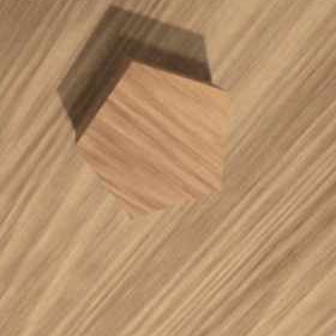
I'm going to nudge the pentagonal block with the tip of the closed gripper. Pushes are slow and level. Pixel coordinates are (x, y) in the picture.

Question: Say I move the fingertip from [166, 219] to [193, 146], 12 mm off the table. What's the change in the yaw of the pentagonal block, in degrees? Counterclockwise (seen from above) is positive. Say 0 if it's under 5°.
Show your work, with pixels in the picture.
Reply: In the picture, it goes mostly up.
The center of mass is at [153, 136].
The push's line passes right of the center of mass.
Pushing up, right of the center of mass, turns it counterclockwise.
Answer: 25
